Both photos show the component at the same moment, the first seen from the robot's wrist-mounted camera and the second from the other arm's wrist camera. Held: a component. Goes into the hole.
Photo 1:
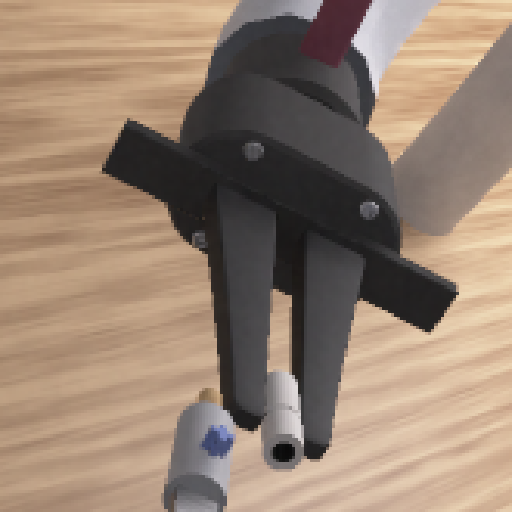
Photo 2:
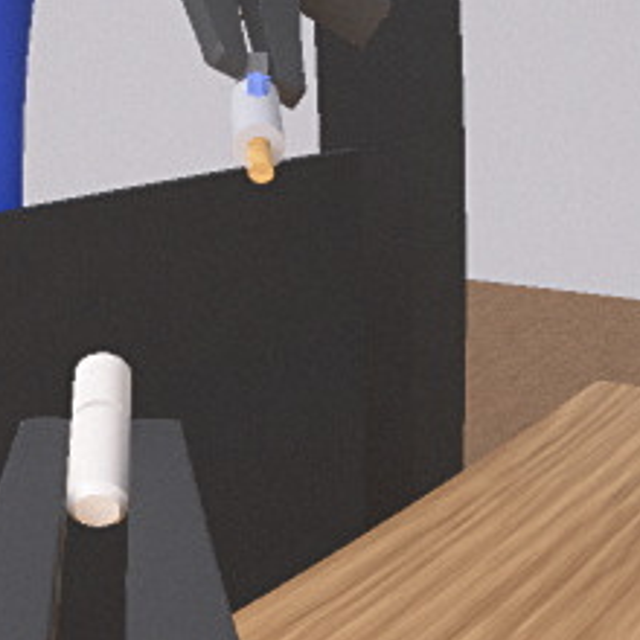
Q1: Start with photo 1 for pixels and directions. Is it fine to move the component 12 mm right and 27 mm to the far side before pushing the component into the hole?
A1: No. Tilt the component's rear end 3° right, pivoting on its tip. Then make that move, and guide it straight in.
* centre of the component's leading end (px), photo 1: (209, 398)
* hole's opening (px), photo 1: (283, 452)
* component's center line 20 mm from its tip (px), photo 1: (199, 464)
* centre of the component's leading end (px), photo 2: (261, 172)
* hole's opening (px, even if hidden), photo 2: (103, 375)
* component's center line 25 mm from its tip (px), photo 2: (255, 108)
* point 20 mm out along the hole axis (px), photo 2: (107, 296)
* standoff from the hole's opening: 29 mm
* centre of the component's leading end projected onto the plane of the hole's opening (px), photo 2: (279, 273)
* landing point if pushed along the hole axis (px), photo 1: (212, 322)

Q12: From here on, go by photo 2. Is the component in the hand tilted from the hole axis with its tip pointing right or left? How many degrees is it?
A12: 3° left

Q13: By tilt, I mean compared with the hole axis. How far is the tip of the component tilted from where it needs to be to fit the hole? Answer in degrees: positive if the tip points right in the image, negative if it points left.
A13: -3°
